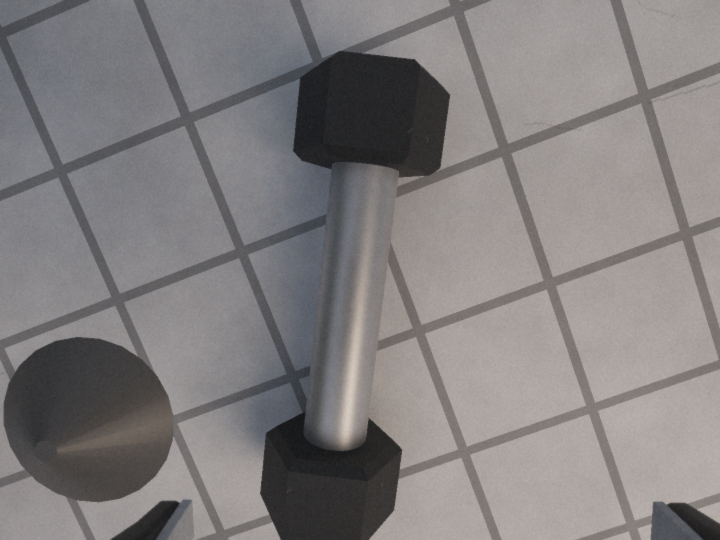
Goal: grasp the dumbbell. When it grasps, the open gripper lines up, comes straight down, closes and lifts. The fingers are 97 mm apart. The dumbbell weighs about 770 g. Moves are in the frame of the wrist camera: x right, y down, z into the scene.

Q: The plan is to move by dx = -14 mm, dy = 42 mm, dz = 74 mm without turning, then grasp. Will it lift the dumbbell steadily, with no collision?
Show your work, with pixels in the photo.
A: Open fingertips: (231, 516) and (482, 517)
Their height above the table: 24 mm
Way in: clear.
The fingers overlap it by 21 mm from their tips.
They meet a corner or a slope.
That's too steep for friction to hold.
Answer: No
